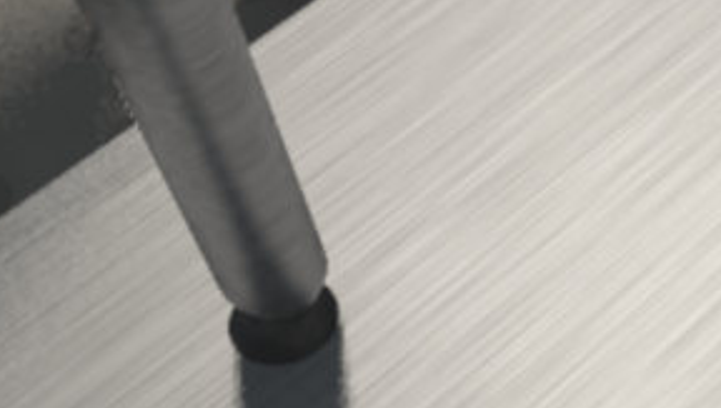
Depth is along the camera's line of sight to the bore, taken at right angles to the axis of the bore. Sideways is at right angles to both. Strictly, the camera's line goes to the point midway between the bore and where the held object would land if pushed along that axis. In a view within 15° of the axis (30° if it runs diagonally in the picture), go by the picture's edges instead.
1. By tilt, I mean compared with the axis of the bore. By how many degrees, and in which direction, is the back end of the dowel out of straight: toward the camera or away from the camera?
4.1°, toward the camera
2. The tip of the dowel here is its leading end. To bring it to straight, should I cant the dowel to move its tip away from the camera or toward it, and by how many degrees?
Tip toward the camera, 4.1°
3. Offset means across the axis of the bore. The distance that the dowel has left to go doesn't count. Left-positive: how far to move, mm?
1 mm
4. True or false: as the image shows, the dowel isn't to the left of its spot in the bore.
True
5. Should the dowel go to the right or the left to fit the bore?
It should go to the left.
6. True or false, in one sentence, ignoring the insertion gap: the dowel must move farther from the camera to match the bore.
False, it must not move farther from the camera.
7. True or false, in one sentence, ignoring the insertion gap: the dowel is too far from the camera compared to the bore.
True, it is too far from the camera.
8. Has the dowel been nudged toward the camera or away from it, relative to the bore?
Away from it
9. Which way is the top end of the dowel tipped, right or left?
It's tipped right.
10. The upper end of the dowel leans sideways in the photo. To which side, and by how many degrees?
Right, 2.4°
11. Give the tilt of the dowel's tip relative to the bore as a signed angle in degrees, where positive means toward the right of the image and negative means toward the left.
-2.4°
